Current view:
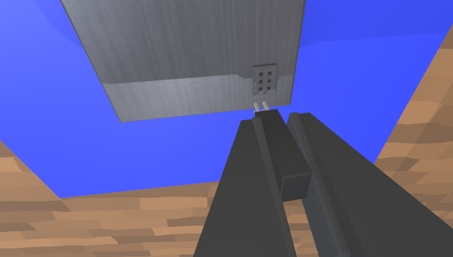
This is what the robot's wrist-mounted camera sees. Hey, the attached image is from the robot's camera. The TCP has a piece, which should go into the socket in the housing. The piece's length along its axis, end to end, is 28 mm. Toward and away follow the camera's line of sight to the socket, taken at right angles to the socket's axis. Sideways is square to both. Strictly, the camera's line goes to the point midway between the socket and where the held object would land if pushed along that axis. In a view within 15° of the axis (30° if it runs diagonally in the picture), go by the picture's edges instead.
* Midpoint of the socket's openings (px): (265, 81)
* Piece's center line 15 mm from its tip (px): (275, 145)
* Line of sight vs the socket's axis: 35 deg
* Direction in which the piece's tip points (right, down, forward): [-0.16, -0.63, 0.76]
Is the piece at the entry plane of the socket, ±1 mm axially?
No
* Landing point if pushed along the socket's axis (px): (255, 96)
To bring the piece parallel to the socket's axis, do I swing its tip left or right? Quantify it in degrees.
6 deg right
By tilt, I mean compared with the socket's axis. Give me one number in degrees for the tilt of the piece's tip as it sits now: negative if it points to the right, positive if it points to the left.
+6°
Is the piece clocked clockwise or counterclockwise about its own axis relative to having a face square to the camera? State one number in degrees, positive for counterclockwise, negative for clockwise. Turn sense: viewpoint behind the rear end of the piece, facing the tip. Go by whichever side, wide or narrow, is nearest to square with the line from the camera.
-21
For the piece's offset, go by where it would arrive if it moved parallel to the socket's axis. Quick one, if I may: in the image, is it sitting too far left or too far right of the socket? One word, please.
left
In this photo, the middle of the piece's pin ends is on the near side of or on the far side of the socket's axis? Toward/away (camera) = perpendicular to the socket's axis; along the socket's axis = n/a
Far side
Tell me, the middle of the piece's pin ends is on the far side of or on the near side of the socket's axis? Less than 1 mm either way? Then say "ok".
Far side
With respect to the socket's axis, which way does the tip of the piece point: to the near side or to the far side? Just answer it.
Far side
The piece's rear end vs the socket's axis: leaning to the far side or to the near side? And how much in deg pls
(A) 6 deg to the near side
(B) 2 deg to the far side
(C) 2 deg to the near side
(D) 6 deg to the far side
C
